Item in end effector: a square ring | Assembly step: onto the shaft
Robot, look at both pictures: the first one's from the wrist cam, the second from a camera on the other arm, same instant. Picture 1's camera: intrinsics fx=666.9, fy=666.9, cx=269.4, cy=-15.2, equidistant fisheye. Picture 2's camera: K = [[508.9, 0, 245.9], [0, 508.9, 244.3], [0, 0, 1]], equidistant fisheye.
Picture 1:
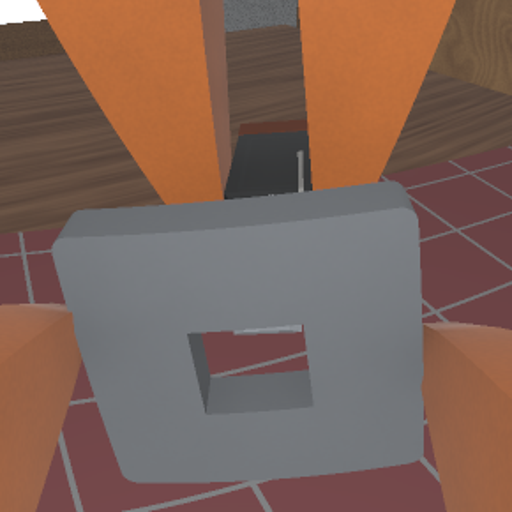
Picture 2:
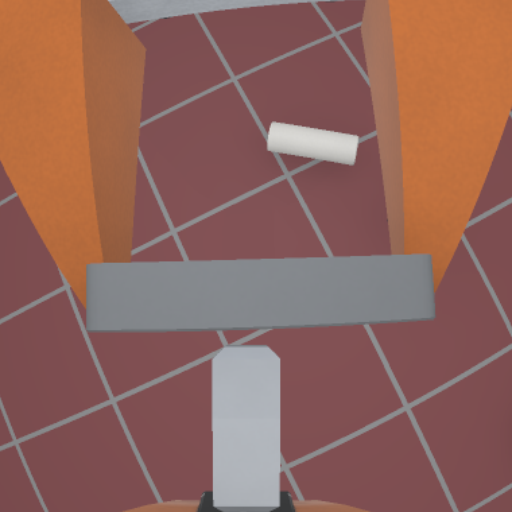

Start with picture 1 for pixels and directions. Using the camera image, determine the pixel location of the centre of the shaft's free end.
x=264, y=312
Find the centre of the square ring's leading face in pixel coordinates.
x=253, y=336
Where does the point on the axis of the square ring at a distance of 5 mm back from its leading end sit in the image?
x=253, y=357
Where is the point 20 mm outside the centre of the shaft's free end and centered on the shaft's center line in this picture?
x=256, y=404
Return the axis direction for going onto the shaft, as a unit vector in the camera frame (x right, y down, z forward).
[0.04, -0.10, 0.99]
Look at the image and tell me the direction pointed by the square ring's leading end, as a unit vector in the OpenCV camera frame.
[0.00, -0.11, 0.99]
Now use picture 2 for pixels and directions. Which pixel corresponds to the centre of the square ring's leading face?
x=256, y=328
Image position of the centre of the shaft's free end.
x=246, y=346
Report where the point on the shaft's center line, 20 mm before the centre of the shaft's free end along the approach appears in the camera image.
x=246, y=220
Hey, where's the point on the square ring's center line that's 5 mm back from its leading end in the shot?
x=254, y=297
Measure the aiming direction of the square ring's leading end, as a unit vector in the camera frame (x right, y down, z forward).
[0.03, 0.99, -0.16]
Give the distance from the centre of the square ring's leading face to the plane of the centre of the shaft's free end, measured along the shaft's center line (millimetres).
2.7 mm
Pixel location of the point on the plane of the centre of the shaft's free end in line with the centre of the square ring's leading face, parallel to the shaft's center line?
x=256, y=345
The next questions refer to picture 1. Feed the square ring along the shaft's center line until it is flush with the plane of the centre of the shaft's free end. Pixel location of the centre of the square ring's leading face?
x=255, y=325
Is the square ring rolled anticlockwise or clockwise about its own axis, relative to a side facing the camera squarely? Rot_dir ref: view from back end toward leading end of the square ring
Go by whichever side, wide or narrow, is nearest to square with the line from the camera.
Anticlockwise
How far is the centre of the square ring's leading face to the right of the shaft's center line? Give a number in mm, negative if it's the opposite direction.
-1.2
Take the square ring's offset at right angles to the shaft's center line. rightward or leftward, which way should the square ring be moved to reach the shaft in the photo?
rightward
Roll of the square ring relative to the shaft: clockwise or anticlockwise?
Anticlockwise
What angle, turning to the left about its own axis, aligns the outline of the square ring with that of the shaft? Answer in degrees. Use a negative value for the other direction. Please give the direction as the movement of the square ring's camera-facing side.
-2
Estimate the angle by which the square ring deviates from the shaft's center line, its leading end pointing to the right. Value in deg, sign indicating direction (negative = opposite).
-2
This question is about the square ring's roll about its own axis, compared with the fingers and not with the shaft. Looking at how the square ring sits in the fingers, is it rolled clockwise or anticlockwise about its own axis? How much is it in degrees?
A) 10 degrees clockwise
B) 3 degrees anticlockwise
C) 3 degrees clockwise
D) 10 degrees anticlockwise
D
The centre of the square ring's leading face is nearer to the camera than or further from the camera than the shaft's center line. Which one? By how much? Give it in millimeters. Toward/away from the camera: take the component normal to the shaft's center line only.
Further, 2.4 mm
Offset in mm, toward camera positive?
-2.4 mm
